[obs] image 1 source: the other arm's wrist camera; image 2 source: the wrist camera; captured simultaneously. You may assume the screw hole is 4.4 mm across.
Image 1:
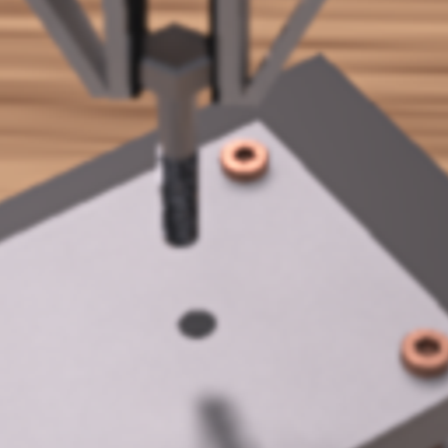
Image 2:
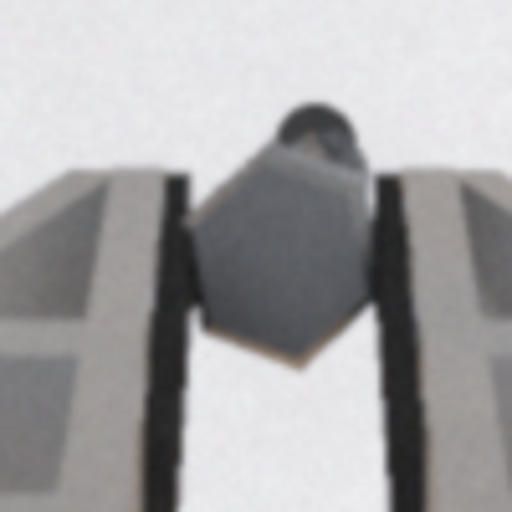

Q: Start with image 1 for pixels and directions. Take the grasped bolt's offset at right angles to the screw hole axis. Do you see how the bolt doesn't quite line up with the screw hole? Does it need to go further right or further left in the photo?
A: It needs to go further right.
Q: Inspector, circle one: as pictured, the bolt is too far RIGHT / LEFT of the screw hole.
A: Left
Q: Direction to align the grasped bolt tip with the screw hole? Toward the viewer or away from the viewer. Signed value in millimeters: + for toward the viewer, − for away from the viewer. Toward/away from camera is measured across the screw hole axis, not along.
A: 0
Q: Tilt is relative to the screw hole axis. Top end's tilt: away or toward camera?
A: toward
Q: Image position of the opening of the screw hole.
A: (197, 324)
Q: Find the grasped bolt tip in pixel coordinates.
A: (180, 235)
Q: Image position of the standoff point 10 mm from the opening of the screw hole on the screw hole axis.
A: (191, 260)
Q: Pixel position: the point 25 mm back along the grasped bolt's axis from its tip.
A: (175, 51)
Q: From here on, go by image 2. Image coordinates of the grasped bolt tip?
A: (327, 176)
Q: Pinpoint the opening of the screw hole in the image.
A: (315, 147)
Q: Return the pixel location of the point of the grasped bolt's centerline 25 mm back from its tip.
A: (281, 257)
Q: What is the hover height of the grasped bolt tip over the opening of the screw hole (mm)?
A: 14 mm
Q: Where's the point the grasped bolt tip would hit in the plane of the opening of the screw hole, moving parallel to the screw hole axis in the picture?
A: (331, 134)
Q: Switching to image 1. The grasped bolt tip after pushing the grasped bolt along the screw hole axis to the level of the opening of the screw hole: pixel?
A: (189, 327)
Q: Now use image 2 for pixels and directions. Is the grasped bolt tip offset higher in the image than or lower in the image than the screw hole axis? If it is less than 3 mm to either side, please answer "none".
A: none
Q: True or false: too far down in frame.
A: False
